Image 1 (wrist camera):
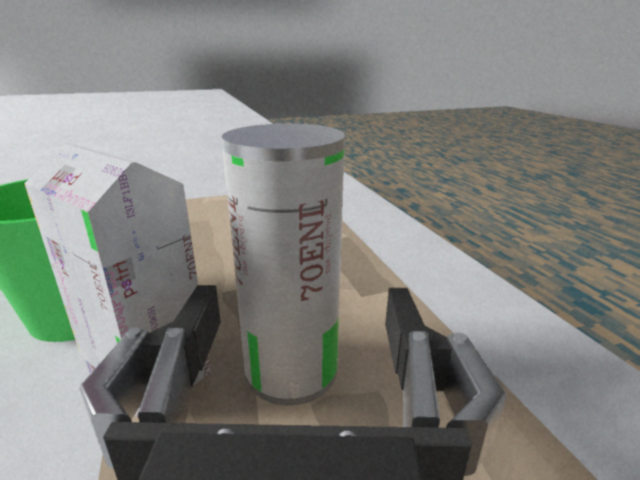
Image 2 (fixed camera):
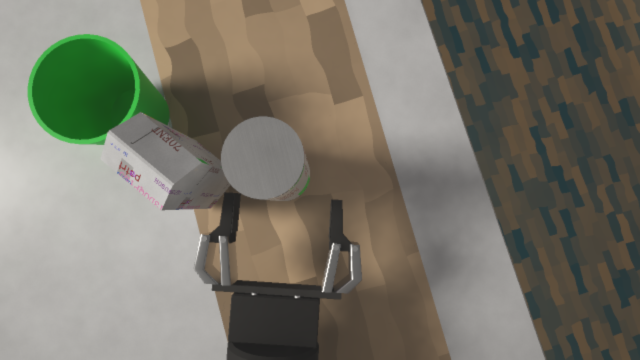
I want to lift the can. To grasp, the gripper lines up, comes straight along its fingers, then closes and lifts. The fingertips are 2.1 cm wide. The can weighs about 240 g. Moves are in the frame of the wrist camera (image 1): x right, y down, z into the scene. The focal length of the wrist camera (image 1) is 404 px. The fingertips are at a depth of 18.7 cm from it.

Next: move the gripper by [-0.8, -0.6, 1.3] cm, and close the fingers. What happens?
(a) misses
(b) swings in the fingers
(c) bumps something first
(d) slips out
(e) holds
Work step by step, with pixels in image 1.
Open fingertips: [209, 287] and [365, 289]
Their height above the table: 6.0 cm
Way in: clear.
The fingers overlap it by 1.9 cm from their tips.
Width at the pads: 5.0 cm
Once gripped, the pads press on it about 15° from head-on.
Weight: about 240 g
Center of mass: [288, 268]
The pads can hold that.
Answer: e
